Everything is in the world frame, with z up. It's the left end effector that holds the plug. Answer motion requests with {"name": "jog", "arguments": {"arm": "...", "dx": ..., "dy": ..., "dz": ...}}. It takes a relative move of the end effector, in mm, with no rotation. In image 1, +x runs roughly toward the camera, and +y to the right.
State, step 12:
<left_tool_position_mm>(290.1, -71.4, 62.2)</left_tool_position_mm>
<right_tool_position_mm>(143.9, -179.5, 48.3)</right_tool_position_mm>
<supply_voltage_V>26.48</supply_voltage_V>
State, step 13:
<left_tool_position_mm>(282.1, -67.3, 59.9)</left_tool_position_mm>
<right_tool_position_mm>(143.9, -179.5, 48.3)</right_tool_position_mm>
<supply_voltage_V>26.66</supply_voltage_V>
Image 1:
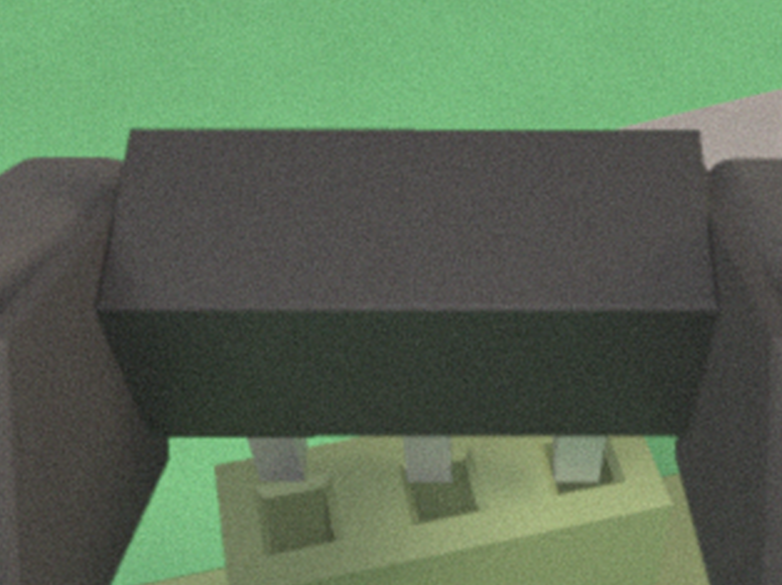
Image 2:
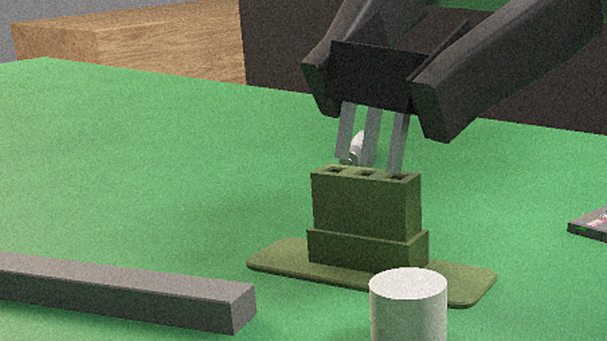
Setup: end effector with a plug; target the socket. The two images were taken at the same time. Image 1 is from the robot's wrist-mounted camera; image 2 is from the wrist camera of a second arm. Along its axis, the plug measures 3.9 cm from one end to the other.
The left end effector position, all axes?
(282.1, -67.3, 59.9)
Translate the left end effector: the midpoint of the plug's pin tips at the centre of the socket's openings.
{"name": "jog", "arguments": {"arm": "left", "dx": 0.2, "dy": 1.1, "dz": -2.9}}
